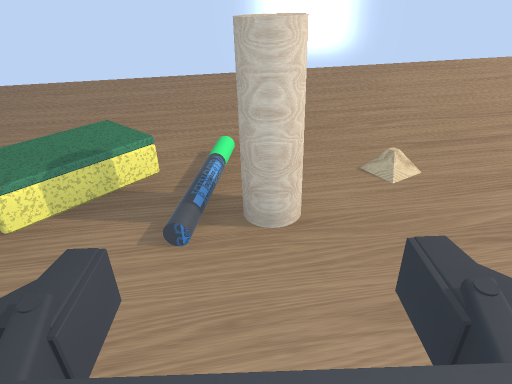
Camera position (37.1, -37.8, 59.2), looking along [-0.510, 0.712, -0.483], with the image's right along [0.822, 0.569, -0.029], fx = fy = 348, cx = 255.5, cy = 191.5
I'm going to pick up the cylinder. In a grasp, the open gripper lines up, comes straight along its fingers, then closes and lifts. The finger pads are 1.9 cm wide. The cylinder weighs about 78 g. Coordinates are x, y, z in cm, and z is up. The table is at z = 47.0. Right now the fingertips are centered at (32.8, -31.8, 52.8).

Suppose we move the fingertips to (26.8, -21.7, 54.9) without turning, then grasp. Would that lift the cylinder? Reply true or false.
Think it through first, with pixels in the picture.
Open fingertips: (199, 93) and (343, 88)
Their height above the table: 7.9 cm
Way in: clear.
The fingers overlap it by 1.5 cm from their tips.
Width at the pads: 3.6 cm
Once gripped, the pads press on it about 10° from head-on.
Weight: about 78 g
Center of mass: (271, 126)
The pads can hold that.
Answer: true

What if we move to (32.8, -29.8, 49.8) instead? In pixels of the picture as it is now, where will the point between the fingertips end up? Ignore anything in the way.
(292, 300)

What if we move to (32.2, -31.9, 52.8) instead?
(238, 263)

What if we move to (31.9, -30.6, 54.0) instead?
(254, 202)

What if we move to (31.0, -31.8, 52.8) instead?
(206, 247)

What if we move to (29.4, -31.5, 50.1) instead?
(189, 286)

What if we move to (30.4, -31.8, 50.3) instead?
(201, 299)

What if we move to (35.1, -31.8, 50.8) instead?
(330, 357)

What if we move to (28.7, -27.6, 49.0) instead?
(238, 247)
